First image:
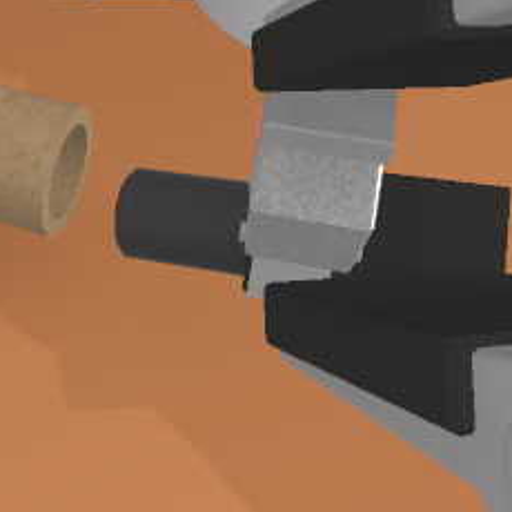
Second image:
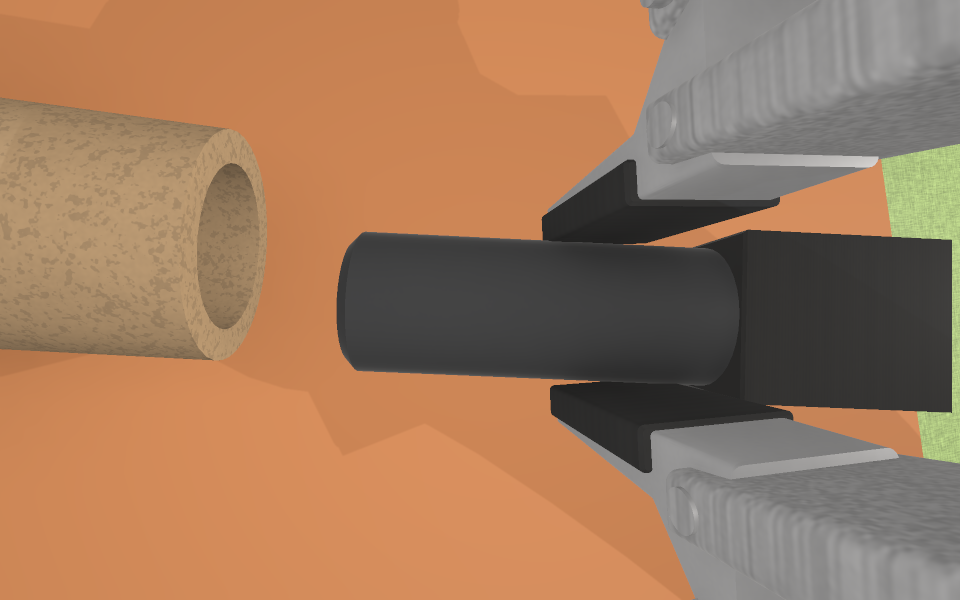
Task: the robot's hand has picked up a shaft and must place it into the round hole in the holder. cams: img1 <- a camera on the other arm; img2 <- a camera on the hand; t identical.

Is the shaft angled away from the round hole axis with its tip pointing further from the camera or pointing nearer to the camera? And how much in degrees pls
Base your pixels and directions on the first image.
Further, 6 degrees

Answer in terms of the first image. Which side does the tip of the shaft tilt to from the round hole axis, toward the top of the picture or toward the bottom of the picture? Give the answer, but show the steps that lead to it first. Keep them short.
Tip at [127, 211]
50 mm back along its center line: [295, 235]
If it were straight, that would be at [292, 256]
The difference has a component of 21.1 px toward the top of the picture
At about 3.54 px/mm, that's 21.1 / 3.54 = 6.0 mm
Its tail end leans asin(6.0 / 50) = 7° that way, so its tip points toward the bottom of the picture
So: Down

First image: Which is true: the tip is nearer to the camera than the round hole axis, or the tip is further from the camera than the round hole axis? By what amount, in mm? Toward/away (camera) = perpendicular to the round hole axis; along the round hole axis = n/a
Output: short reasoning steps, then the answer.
The first image: tip at [127, 211], round hole at [68, 172]
The second image: tip at [353, 300], round hole at [233, 247]
Let g be the gap along the axis, d the offset away from the first image's camera, and s the offset downward in the first image
s ≈ 6.9 mm
In the first image it looks 20.1 mm out along the axis: 0.96 g + 0.29 d = 20.1
In the second image it looks 8.1 mm across the axis (down is positive): -0.53 d + 0.85 s = 8.1
Solving: g = 22.2 mm, d = -4.2 mm
So: Nearer, 4.2 mm

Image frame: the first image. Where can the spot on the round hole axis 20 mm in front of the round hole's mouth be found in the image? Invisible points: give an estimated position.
[129, 188]

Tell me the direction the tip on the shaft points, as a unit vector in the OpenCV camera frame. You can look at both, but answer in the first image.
[-0.94, -0.12, 0.33]

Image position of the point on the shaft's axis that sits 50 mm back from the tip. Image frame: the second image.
[608, 312]

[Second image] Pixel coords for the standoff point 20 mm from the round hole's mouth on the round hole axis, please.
[345, 258]

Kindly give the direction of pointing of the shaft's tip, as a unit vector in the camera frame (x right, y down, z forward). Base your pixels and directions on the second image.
[-1.00, -0.05, -0.02]

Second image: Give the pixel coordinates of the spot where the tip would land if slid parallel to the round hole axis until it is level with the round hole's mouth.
[230, 291]

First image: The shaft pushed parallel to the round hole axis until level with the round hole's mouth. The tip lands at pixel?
[59, 192]
